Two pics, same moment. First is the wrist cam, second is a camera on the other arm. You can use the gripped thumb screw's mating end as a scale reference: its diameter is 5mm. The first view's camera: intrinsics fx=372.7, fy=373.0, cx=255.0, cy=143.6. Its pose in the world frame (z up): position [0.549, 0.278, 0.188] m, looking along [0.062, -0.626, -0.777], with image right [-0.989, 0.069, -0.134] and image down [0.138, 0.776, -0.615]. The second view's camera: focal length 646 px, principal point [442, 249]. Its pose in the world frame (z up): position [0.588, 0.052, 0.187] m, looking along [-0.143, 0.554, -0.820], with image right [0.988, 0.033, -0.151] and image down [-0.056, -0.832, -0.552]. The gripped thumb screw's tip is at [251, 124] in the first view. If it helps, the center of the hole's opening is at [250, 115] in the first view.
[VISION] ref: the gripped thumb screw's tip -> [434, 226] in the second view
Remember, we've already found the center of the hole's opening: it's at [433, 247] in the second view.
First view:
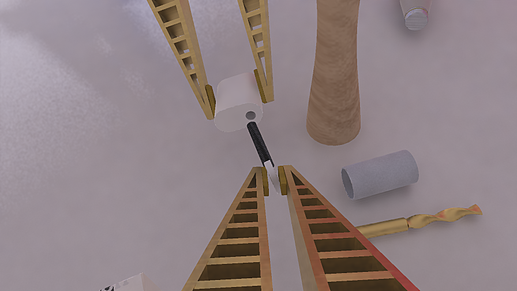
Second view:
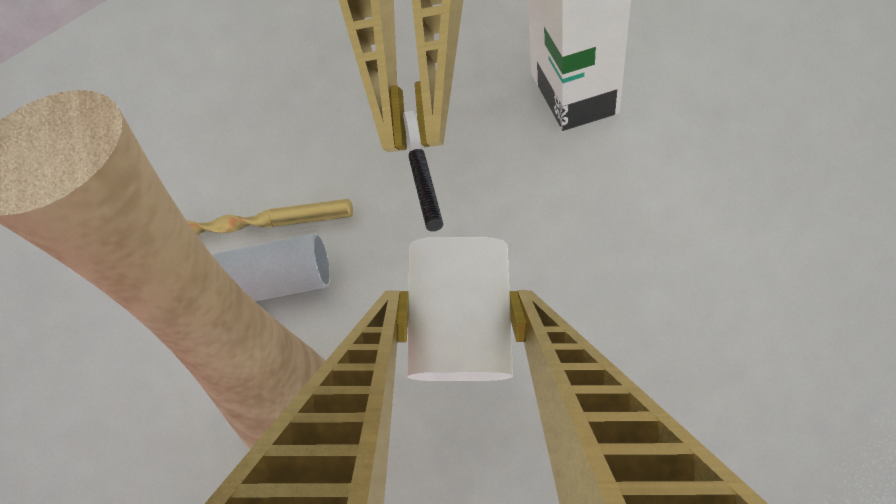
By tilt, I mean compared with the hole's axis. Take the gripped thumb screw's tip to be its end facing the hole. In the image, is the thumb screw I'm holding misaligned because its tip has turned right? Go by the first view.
No

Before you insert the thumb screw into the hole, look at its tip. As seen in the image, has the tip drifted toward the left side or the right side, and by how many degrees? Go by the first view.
The left side, 16 degrees

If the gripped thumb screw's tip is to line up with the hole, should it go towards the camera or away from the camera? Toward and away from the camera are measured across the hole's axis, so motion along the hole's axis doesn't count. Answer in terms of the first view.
Towards

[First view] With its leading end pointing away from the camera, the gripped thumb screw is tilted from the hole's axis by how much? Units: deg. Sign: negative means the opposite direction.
-13
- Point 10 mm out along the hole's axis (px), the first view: [251, 126]
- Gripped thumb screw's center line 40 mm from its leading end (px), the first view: [278, 188]
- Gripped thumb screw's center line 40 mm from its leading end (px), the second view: [409, 125]
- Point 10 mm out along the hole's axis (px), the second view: [433, 212]
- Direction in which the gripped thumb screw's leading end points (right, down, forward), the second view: [0.20, 0.78, -0.59]
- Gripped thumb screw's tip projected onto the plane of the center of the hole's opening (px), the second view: [434, 248]
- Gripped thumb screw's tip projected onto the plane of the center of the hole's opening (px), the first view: [250, 117]

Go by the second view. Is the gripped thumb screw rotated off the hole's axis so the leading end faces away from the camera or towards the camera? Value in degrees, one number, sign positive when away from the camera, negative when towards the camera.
-17
